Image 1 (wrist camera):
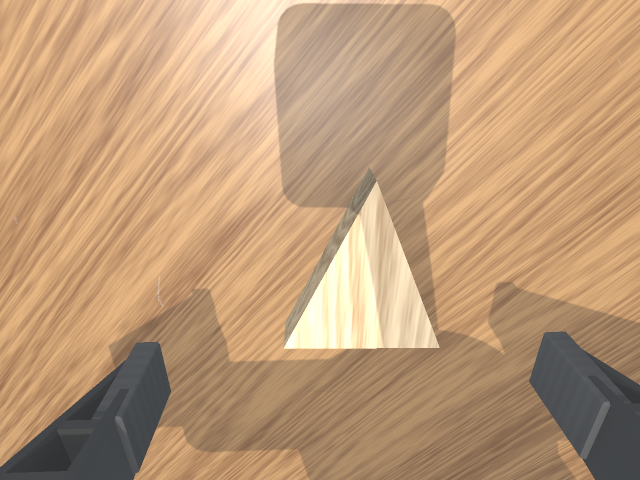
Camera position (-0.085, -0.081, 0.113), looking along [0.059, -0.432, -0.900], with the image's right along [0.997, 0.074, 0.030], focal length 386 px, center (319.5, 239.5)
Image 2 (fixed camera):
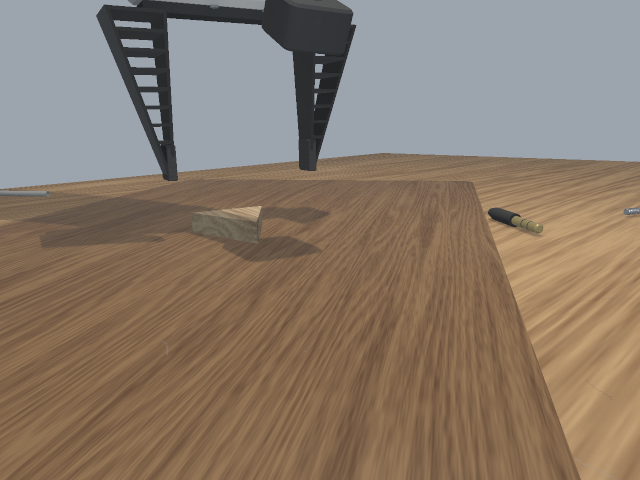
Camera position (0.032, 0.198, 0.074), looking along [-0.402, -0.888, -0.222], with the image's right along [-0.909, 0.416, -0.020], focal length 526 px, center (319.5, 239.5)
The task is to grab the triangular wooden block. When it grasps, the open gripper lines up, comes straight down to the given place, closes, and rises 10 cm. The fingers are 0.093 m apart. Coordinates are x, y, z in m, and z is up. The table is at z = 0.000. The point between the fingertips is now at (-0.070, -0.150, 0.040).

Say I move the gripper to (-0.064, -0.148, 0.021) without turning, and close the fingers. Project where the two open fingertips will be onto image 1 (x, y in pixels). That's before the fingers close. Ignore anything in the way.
(206, 318) and (521, 310)

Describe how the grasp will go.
The fingers miss it, and close on air.

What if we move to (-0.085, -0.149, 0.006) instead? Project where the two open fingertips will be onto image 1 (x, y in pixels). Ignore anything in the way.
(152, 288) and (436, 282)

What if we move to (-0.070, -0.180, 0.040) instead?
(176, 448) and (501, 438)
